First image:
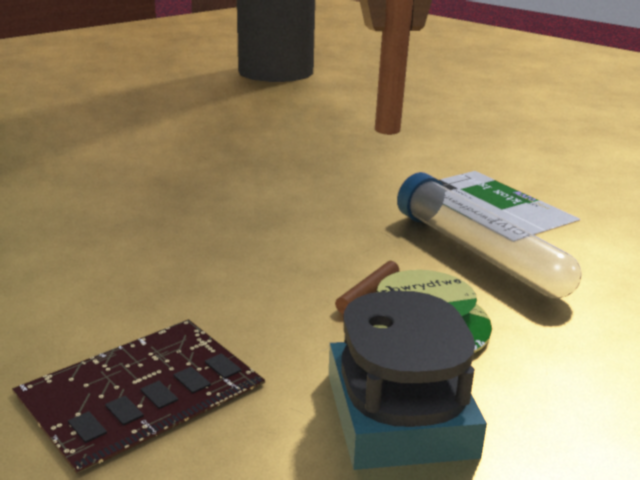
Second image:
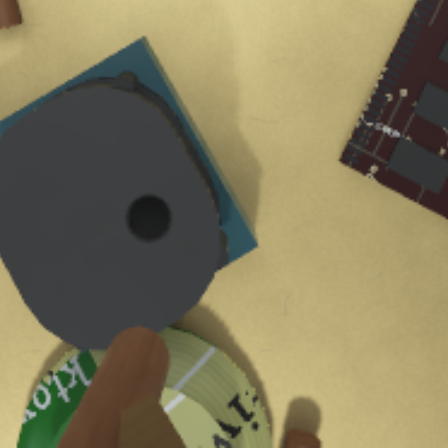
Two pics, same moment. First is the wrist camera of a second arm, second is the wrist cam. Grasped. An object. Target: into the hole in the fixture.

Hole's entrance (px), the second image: (149, 218)
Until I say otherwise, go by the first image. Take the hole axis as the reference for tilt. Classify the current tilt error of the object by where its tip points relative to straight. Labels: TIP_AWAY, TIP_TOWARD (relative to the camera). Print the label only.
TIP_AWAY
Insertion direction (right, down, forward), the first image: [-0.03, 0.89, 0.45]
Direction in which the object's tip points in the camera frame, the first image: [-0.03, 0.85, 0.53]
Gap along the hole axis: 68.1 mm
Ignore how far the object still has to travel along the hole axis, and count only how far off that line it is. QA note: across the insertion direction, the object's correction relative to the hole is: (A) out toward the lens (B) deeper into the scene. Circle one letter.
A
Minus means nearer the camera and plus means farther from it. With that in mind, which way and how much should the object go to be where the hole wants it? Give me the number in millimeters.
-2.8 mm
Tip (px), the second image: (138, 360)
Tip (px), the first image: (387, 129)
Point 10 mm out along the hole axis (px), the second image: (145, 230)
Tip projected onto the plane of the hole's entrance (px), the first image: (374, 315)
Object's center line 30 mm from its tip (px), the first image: (395, 33)
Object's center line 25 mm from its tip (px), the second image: (109, 432)
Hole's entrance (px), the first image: (381, 320)
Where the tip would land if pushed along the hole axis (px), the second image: (164, 229)
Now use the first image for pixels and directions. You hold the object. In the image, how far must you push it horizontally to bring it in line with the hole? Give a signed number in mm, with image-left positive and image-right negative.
-2.4 mm
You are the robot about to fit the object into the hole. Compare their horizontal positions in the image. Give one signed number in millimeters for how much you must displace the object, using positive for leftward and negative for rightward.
-2.4 mm
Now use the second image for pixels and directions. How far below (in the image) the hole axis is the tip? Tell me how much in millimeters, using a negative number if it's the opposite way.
2.0
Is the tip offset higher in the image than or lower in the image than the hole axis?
Lower
